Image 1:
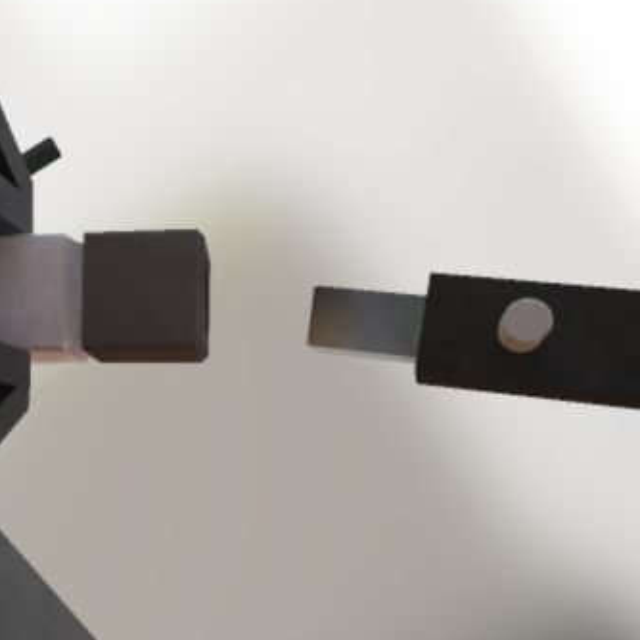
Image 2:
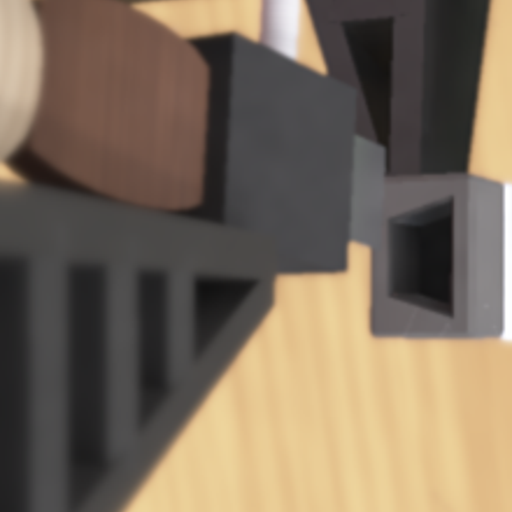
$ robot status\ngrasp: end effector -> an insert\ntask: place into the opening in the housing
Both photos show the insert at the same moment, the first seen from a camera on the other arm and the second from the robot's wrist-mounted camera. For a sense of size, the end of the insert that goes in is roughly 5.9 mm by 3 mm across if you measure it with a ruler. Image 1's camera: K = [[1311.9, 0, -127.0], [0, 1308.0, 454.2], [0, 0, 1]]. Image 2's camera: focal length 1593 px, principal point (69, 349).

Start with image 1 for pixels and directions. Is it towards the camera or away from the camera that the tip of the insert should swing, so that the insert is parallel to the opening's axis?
towards
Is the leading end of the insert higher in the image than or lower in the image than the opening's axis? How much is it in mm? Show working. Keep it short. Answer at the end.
Tip at (314, 320), opening at (206, 299)
Gap along the axis ≈ 5.7 mm
Pushed straight in, it lands at (204, 322)
Its miss has a component of 22.7 px down in the image
Scale that way ≈ 17.93 px/mm
Offset = 22.7 / 17.93 = 1.3 mm
So: 1.3 mm lower
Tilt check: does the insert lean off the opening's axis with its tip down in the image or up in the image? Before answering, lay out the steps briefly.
Tip at (314, 320)
10 mm back along its center line: (519, 341)
If it were straight, that would be at (518, 318)
The difference has a component of 22.9 px down in the image
At about 19.62 px/mm, that's 22.9 / 19.62 = 1.2 mm
Its tail end leans asin(1.2 / 10) = 7° that way, so its tip points up in the image
So: up
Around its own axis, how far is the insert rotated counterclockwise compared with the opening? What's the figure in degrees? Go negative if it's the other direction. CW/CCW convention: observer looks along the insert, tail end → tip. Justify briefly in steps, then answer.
Across its tip, its midline runs from (309, 349) to (318, 292)
Matched to the opening, that would run from (309, 348) to (318, 292)
So it's rolled about 0°
So: 0
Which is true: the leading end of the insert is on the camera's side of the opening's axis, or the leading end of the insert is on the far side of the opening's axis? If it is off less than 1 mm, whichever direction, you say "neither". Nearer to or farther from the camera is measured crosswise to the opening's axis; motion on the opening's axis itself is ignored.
camera's side
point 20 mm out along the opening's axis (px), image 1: (597, 293)
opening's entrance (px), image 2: (420, 257)
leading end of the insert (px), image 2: (360, 201)
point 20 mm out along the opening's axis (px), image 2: (288, 242)
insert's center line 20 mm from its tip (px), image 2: (159, 127)
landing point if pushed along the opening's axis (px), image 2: (393, 208)
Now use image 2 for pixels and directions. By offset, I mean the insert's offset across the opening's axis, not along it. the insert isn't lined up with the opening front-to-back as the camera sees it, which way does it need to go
forward, toward the camera
